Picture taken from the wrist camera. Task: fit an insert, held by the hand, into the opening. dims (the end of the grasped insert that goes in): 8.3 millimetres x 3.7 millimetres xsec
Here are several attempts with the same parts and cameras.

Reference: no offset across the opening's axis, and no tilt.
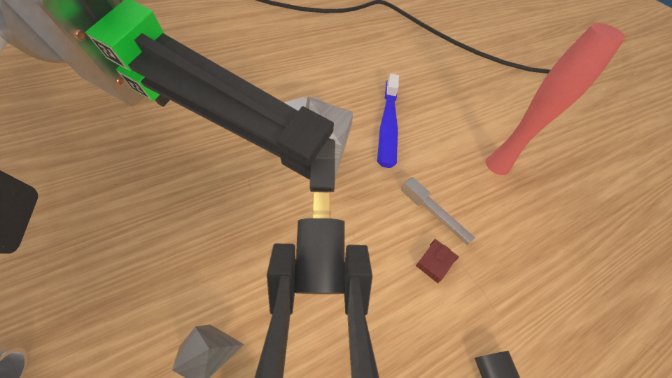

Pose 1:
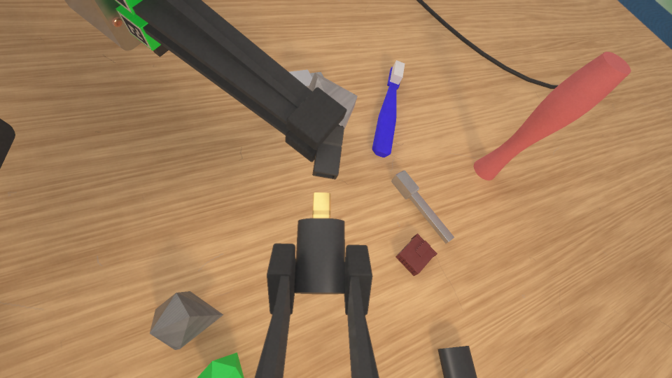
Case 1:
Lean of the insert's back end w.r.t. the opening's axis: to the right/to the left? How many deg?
6.0° right
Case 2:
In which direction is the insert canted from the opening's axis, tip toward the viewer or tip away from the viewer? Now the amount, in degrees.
4.8° away
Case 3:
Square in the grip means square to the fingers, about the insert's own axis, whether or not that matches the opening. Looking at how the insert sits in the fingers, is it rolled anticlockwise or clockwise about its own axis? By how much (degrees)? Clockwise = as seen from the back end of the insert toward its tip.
2.2° anticlockwise
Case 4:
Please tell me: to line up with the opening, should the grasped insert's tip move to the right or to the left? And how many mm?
0.2 mm right
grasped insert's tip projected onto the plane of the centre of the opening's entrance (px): [324, 177]

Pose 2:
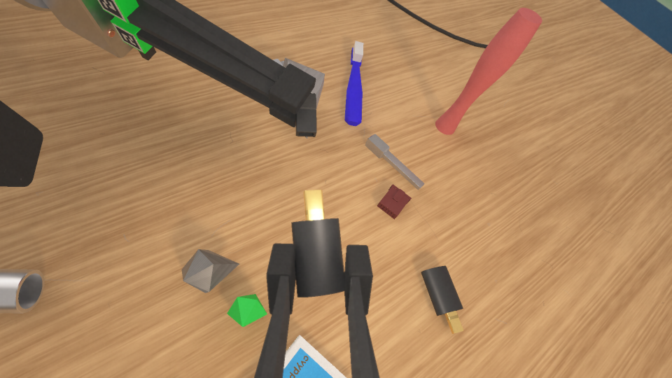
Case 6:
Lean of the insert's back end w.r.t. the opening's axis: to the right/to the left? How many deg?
4.5° right
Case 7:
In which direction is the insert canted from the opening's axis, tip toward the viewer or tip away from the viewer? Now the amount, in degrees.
8.0° toward
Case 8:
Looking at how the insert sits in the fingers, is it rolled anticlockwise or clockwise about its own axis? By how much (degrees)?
13.6° clockwise
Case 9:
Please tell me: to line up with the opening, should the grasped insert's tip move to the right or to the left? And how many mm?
3.0 mm left
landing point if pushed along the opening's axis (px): [311, 104]

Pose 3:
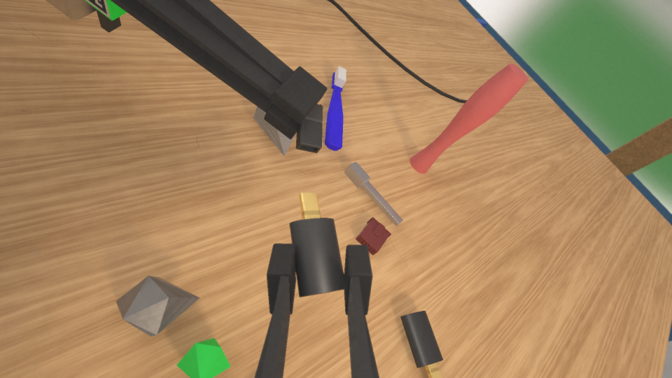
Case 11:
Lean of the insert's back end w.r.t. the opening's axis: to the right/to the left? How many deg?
10.8° right
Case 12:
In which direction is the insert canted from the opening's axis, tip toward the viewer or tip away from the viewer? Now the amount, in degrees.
1.9° toward
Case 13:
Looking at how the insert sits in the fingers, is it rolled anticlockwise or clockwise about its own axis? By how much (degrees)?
22.6° clockwise
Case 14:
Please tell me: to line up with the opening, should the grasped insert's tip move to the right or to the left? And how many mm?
0.5 mm left
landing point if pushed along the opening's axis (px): [309, 147]

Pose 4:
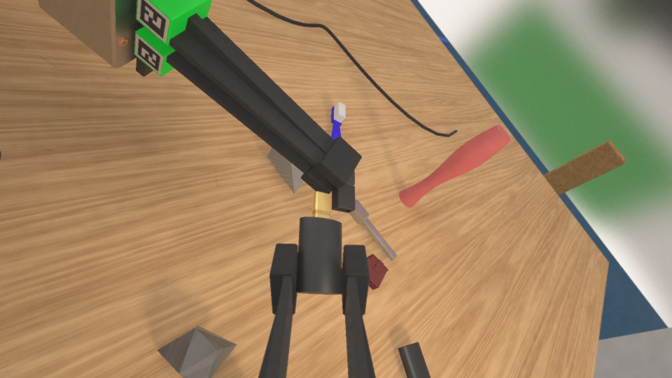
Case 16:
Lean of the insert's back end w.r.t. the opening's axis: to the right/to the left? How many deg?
0.0°
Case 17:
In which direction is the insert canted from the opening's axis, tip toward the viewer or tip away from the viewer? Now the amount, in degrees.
0.0°
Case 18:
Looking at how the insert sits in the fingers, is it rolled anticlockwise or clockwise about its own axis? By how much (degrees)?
30.4° clockwise
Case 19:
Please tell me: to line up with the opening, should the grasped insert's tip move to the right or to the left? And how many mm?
11.0 mm right
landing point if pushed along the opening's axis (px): [322, 190]
